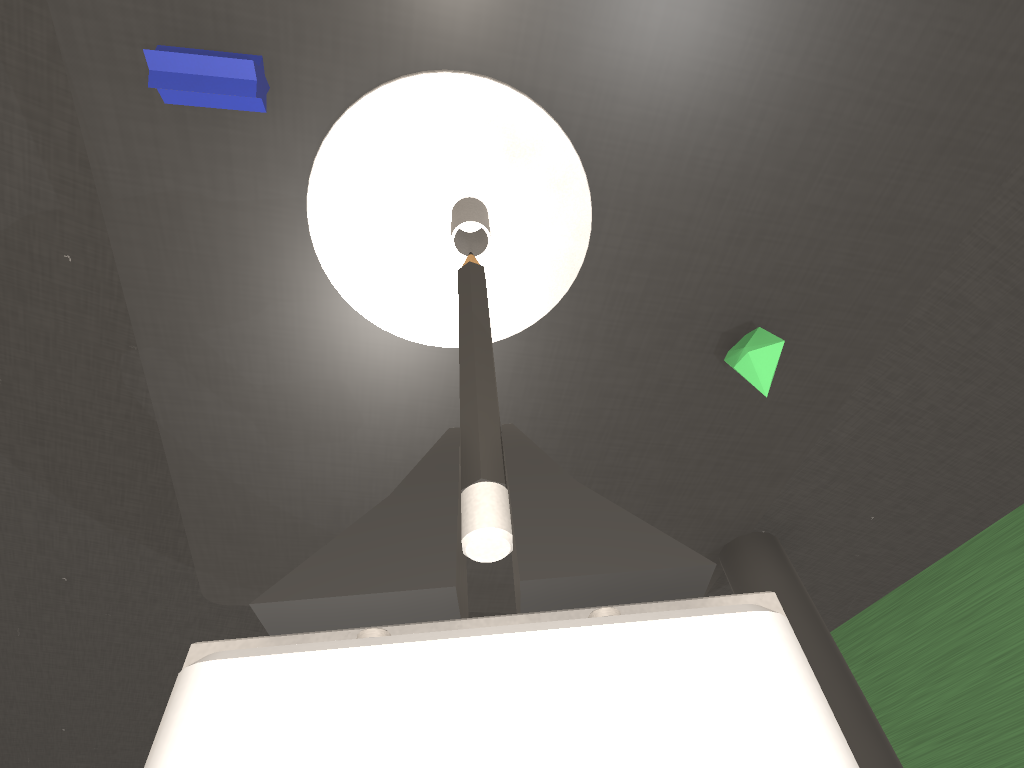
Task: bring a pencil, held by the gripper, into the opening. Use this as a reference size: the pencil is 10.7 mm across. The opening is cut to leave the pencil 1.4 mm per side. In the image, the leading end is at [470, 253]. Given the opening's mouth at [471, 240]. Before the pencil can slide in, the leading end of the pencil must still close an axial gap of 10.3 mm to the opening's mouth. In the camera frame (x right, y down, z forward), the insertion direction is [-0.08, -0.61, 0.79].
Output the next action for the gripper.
It's lined up and straight, so slide it straight in.

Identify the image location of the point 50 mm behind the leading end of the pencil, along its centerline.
[474, 321]

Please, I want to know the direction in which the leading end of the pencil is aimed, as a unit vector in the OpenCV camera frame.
[-0.08, -0.61, 0.79]

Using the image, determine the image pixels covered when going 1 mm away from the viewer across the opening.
2.4

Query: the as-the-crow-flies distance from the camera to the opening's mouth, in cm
22.5 cm

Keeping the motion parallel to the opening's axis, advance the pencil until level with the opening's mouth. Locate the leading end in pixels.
[470, 242]

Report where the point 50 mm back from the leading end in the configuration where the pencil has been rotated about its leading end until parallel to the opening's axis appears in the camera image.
[474, 321]

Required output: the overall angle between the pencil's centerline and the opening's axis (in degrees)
0 degrees

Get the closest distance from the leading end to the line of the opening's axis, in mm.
0.8 mm
